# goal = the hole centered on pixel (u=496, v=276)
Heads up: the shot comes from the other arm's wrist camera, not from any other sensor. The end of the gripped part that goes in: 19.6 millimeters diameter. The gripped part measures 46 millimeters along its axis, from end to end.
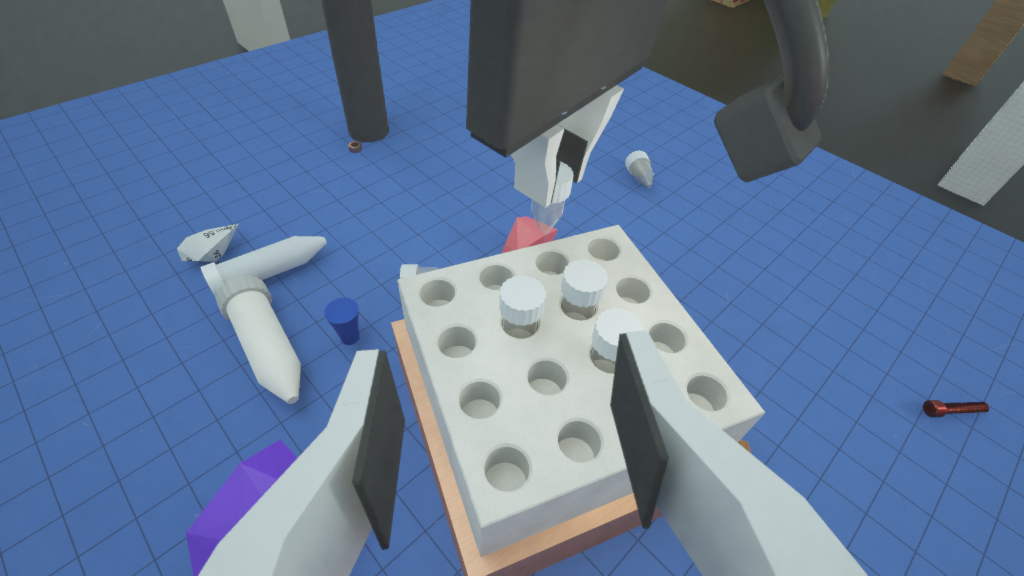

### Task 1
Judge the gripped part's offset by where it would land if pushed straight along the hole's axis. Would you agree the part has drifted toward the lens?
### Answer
No
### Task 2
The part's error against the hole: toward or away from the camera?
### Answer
Away
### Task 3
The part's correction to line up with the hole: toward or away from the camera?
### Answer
Toward
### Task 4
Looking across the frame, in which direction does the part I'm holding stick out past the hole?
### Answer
To the right.
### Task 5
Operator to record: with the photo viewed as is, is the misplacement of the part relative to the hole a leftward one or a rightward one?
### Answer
Rightward
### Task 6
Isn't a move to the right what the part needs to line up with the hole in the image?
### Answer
No
